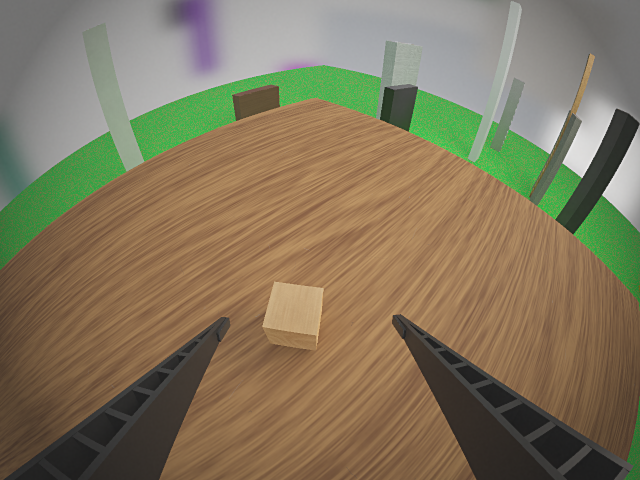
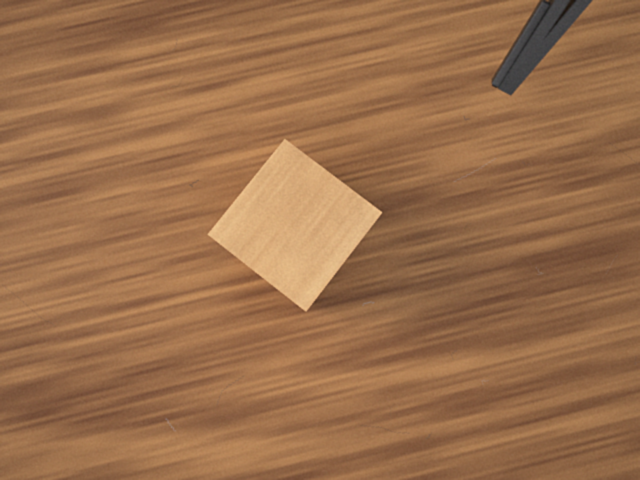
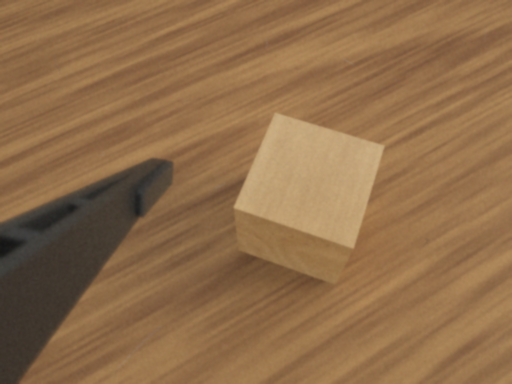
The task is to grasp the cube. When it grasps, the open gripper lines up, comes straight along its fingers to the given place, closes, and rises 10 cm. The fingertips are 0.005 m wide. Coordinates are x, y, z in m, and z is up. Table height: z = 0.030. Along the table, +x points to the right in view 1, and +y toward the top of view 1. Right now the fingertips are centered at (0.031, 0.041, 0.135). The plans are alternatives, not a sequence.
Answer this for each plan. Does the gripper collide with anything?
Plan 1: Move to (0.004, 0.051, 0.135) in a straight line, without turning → No
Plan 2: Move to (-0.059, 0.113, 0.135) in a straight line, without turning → No
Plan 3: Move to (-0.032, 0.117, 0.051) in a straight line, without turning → Yes
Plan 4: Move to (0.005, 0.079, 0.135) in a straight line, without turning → No
